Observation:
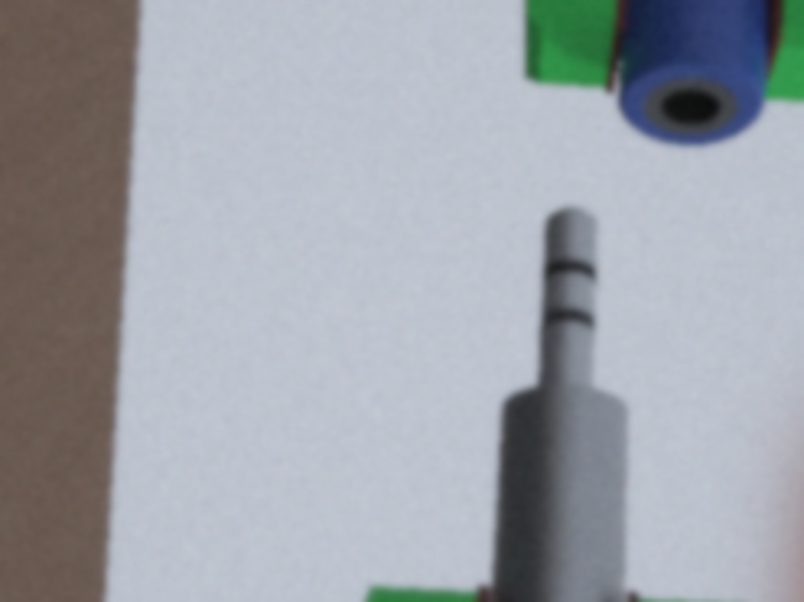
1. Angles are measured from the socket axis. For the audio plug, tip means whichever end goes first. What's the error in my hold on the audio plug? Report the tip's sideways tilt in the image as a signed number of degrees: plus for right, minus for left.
-2°

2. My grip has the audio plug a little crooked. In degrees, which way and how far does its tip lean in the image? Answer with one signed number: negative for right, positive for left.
2°

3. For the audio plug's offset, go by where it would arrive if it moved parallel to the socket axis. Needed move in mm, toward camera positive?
-1.8 mm

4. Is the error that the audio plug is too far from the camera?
No

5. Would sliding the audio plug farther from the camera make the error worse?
No

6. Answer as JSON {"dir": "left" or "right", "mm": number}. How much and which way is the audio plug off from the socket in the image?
{"dir": "left", "mm": 7.5}

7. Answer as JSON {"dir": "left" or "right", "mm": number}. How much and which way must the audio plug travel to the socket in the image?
{"dir": "right", "mm": 7.5}

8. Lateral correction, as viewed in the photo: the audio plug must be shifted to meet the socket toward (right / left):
Right

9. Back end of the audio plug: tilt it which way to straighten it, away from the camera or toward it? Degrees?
Toward the camera, 2°

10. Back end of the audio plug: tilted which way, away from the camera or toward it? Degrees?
Away from the camera, 2°
